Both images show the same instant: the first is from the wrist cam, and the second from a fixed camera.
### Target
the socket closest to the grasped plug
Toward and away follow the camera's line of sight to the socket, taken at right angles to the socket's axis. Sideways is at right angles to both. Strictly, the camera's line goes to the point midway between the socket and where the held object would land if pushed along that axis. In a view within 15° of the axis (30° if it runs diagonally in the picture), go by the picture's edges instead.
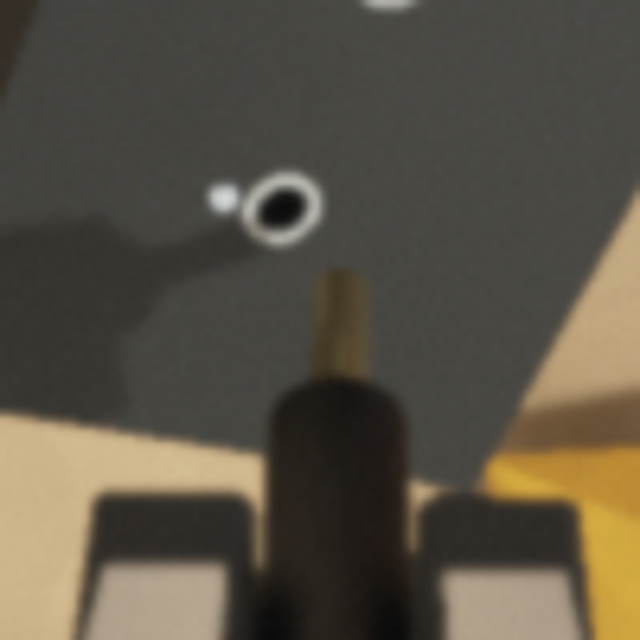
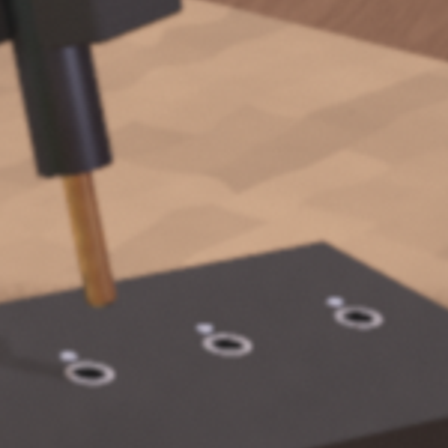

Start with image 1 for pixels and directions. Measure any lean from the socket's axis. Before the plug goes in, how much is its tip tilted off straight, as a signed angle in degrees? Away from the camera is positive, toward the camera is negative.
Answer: +6.6°

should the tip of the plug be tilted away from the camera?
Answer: no

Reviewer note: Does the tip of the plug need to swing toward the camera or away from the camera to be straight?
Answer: The tip needs to swing 6.6° toward the camera.

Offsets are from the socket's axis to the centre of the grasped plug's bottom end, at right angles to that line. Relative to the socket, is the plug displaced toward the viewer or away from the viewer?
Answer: Away from the viewer

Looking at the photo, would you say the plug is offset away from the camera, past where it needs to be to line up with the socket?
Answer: Yes

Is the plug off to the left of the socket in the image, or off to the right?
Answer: It's off to the right.

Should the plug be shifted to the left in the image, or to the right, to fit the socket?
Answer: It should be shifted to the left.

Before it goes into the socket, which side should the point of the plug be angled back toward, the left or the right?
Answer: It should be angled back toward the left.
